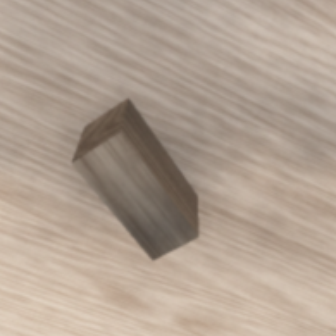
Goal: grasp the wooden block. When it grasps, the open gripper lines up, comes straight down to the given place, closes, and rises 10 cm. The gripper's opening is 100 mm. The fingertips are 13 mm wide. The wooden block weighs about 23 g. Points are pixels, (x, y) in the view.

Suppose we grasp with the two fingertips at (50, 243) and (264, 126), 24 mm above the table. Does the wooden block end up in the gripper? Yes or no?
Yes
